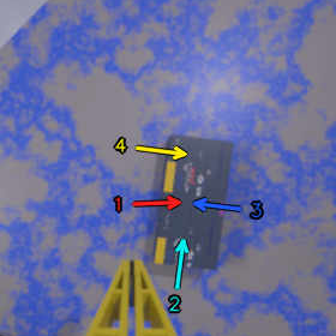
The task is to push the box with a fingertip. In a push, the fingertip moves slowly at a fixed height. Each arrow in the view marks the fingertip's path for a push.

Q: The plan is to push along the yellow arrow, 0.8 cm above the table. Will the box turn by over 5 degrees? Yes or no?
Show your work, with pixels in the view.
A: The push goes from (137, 148) to (184, 154).
In the view, it goes mostly right.
The center of mass is at (190, 202).
The push's line passes above the center of mass.
Pushing right, above the center of mass, turns it clockwise.
Answer: Yes
